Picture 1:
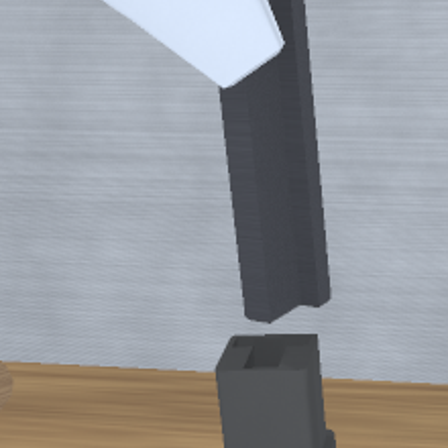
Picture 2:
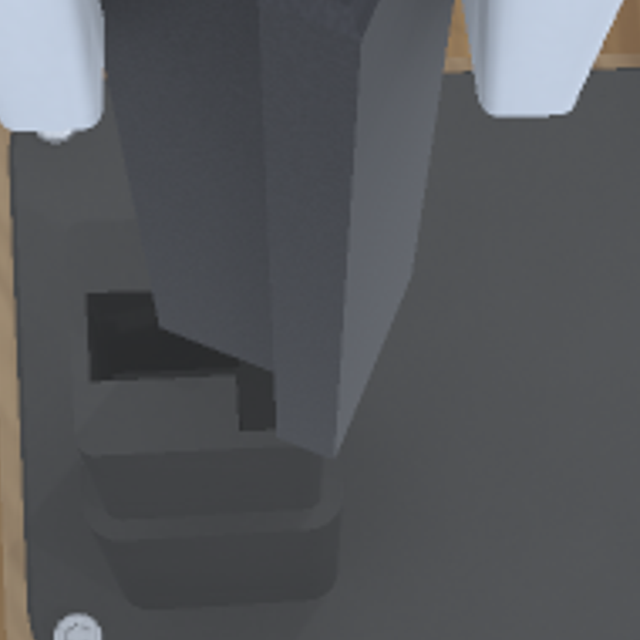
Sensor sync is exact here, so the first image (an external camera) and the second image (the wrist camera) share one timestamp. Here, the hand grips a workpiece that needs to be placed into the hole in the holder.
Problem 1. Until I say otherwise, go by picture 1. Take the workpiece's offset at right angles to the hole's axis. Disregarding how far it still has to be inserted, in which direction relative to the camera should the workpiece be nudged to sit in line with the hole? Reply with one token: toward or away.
toward

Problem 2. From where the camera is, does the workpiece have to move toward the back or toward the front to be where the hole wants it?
front

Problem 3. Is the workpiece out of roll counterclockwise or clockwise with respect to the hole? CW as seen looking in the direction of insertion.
clockwise

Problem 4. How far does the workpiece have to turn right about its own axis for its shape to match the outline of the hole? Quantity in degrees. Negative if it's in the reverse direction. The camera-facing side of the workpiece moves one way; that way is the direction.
26

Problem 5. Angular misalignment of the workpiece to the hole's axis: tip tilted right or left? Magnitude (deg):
0°
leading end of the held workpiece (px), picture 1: (280, 310)
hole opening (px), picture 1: (267, 351)
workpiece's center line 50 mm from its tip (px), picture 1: (256, 89)
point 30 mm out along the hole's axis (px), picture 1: (254, 223)
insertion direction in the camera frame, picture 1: [0.11, 0.92, 0.37]
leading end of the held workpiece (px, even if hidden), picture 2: (275, 331)
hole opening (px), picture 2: (194, 332)
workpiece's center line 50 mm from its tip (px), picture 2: (265, 62)
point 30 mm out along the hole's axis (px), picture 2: (171, 204)
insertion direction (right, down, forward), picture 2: [-0.15, 0.18, 0.97]
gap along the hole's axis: 7 mm
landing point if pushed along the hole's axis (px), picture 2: (277, 357)
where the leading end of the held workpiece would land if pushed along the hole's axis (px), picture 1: (282, 339)

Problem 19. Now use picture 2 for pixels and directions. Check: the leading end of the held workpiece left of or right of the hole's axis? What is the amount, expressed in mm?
right, 7 mm

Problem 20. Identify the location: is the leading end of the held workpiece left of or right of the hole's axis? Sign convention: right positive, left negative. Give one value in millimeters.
7
